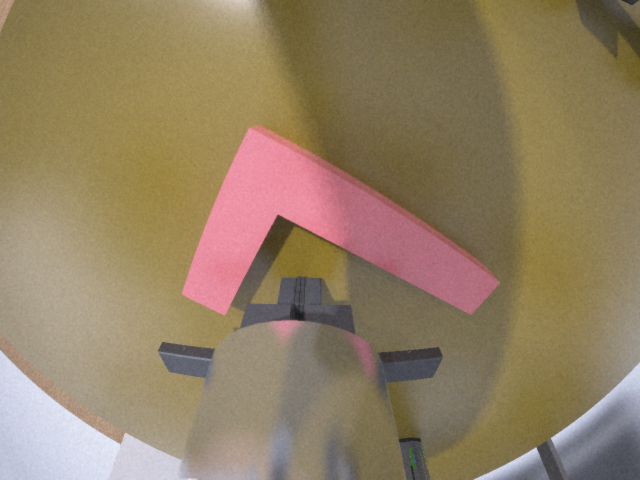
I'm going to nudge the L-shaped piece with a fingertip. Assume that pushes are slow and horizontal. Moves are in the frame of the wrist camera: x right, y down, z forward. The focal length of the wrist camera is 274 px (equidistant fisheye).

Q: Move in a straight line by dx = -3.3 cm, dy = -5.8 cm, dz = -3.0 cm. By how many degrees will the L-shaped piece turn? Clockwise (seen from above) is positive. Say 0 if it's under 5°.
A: 30

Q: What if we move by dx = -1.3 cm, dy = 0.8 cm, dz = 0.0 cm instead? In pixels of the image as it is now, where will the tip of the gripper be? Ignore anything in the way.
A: [276, 310]

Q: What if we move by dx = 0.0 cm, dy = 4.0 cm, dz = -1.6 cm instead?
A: [300, 383]
